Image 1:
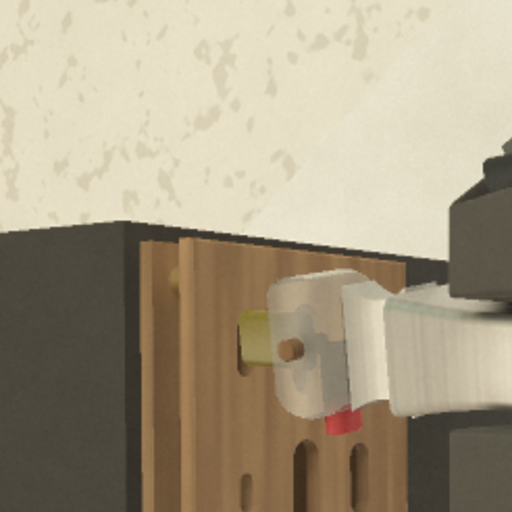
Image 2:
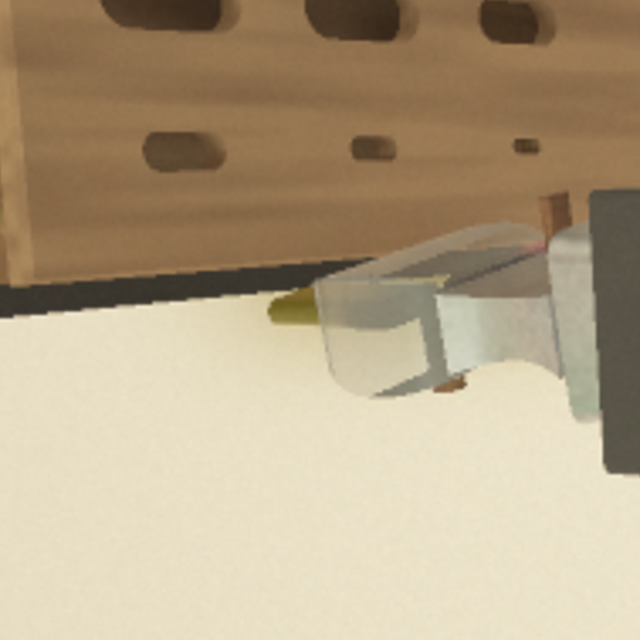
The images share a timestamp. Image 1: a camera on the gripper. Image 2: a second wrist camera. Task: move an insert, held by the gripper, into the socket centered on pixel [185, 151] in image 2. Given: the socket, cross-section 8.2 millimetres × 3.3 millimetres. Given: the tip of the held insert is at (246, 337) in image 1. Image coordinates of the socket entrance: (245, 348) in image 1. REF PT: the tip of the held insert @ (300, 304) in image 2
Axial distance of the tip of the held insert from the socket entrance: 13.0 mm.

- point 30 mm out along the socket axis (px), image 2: (464, 127)
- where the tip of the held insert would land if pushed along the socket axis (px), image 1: (176, 339)
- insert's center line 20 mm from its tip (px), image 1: (363, 345)

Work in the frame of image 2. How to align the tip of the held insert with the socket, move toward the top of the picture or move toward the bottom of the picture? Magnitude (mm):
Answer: 12.5 mm up

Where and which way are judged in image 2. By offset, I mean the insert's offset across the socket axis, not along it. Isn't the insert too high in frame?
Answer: No
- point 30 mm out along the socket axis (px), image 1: (411, 346)

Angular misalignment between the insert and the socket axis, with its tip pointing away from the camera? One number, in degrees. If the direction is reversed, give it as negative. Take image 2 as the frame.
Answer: -4

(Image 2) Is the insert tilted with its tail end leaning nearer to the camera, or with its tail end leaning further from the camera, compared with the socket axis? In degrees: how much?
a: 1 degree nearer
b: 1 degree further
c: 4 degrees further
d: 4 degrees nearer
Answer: c
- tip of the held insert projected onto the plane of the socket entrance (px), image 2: (186, 306)

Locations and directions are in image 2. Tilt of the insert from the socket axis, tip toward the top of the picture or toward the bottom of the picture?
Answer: up

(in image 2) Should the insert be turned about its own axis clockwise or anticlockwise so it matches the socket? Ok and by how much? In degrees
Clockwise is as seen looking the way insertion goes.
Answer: 10 degrees clockwise
